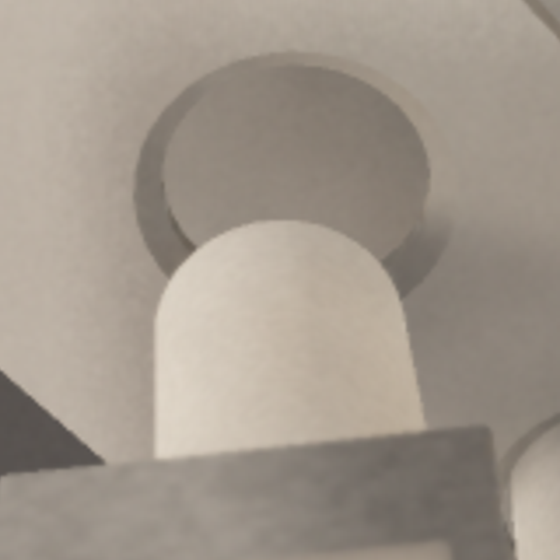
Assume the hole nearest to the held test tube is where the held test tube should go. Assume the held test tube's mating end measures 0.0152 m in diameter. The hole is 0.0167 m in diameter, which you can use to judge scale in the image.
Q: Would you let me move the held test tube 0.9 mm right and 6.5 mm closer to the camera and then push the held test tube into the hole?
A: No. Swing the held test tube's back end 3.1 deg left and 7.6 deg farther from the camera, pivoting on its tip. Then make that move, and slide it straight in.
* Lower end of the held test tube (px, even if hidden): (279, 328)
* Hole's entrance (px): (296, 196)
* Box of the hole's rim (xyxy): [161, 76, 431, 310]
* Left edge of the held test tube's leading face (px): (167, 328)
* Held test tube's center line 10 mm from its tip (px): (286, 402)
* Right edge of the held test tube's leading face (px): (390, 327)
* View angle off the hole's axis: 30.5 deg
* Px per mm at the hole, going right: 16.3
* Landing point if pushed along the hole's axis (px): (280, 285)
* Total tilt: 8.2 deg
